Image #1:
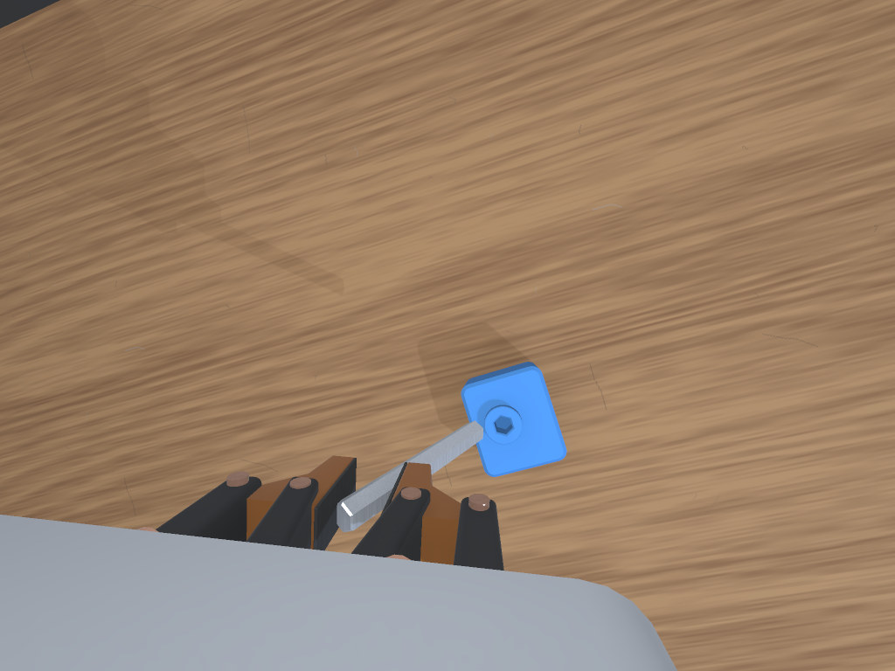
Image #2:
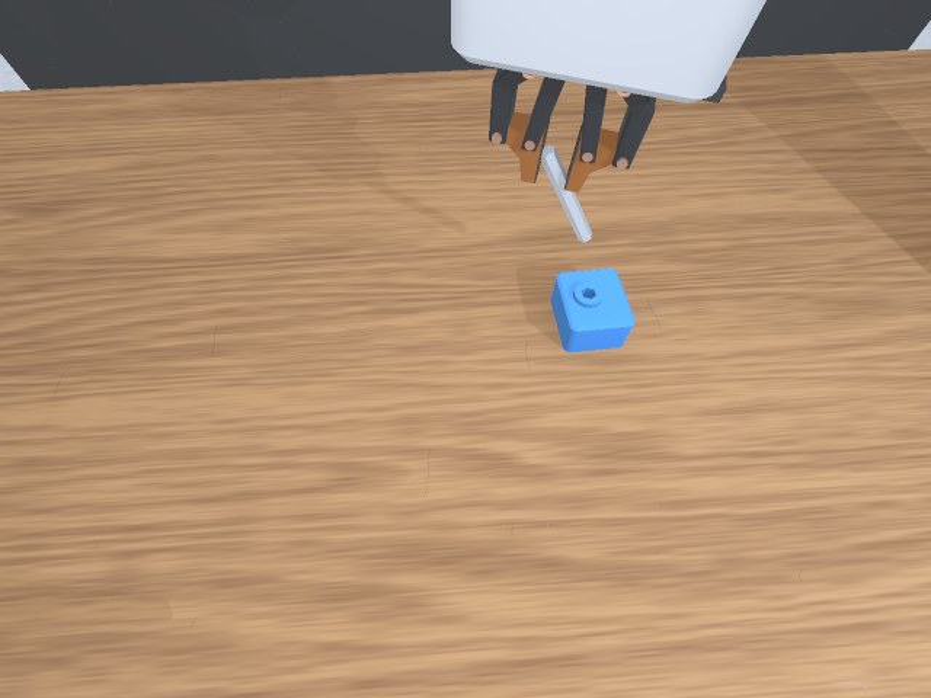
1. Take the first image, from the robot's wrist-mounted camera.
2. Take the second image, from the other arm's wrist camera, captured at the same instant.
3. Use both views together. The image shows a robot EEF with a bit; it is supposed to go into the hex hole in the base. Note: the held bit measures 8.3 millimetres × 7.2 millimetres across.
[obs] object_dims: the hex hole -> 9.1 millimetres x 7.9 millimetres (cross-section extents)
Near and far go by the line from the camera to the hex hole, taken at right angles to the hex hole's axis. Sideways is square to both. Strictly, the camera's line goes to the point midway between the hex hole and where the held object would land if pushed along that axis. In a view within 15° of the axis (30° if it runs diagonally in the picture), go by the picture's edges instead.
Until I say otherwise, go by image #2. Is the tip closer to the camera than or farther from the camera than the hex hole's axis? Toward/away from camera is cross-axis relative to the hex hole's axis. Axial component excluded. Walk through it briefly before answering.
Image #2: tip at (585,237), hex hole at (589,292)
Image #1: tip at (475,430), hex hole at (503,425)
Let g be the gap along the axis, d the offset away from image #2's camera, and s the offset to the right in image #2
s ≈ -11.9 mm
In image #2 it looks 28.8 mm out along the axis: 0.66 g + 0.75 d + 0.02 s = 28.8
In image #1 it looks 1.9 mm out along the axis: 0.25 g - 0.95 d + 0.2 s = 1.9
Solving: g = 37.8 mm, d = 5.4 mm
=> farther
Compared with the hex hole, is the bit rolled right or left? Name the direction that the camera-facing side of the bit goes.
left
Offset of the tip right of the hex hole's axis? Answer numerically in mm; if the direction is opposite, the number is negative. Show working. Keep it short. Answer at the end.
Tip at (585,237), hex hole at (589,292)
Gap along the axis ≈ 38.2 mm
Pushed straight in, it lands at (572,281)
Its miss has a component of 19.2 px left
Scale that way ≈ 1.62 px/mm
Offset = 19.2 / 1.62 = 11.9 mm
=> -11.9
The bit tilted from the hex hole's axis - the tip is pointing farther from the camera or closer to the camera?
farther
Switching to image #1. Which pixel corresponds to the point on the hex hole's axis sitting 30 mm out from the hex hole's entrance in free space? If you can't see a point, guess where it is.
(504,444)
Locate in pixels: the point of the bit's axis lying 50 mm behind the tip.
(381,492)
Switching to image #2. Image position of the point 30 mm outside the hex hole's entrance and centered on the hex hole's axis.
(600,259)
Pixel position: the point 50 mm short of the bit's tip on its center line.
(556,172)
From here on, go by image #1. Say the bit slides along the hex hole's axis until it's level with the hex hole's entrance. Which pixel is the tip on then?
(480,409)
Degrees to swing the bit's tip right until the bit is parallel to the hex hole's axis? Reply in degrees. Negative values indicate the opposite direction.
-27
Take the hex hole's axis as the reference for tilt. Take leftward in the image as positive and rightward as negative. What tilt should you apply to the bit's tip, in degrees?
27°
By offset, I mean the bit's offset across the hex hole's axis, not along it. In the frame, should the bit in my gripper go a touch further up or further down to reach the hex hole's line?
down
